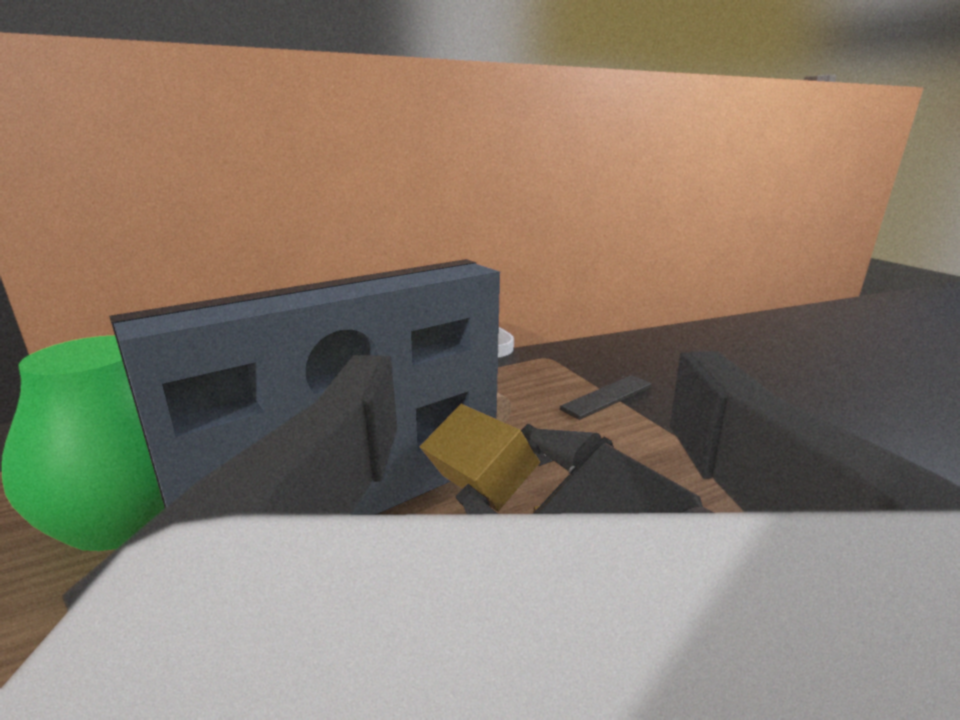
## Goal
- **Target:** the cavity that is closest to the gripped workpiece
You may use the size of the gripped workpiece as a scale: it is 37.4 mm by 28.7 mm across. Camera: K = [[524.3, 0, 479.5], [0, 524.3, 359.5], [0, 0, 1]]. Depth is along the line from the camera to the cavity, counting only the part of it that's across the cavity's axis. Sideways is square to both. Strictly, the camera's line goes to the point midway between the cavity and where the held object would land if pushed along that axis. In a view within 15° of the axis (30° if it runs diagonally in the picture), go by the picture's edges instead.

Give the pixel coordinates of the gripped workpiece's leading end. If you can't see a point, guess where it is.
(451, 439)
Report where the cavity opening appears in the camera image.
(443, 421)
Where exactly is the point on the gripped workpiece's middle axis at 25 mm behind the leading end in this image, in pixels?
(474, 452)
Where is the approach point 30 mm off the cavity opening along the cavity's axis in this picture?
(471, 441)
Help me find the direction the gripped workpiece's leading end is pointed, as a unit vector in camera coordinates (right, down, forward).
[-0.60, -0.18, 0.78]
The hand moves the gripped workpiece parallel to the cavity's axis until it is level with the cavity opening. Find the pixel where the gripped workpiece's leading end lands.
(443, 433)
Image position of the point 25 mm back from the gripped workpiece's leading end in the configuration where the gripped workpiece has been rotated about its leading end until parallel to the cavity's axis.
(475, 457)
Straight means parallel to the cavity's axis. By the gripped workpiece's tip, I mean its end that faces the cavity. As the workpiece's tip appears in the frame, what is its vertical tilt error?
Tip tilted down
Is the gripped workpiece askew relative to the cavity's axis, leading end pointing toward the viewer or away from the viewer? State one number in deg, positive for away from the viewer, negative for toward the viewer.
7
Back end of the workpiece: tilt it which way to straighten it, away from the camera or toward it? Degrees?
Away from the camera, 7°
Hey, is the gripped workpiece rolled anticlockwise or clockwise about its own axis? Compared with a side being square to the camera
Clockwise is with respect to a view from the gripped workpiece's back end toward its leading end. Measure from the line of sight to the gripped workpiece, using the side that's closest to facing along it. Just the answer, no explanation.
Clockwise
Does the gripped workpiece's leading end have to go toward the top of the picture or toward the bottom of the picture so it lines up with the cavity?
Up
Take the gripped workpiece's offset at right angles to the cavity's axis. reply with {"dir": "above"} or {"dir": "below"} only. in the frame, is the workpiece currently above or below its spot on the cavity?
{"dir": "below"}
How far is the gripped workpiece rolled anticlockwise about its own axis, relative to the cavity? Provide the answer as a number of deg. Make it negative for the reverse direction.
29
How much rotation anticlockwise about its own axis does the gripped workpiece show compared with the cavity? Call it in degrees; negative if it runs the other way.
29
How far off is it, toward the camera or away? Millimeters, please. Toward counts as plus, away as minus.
-7 mm
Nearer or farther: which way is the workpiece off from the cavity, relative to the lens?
Farther
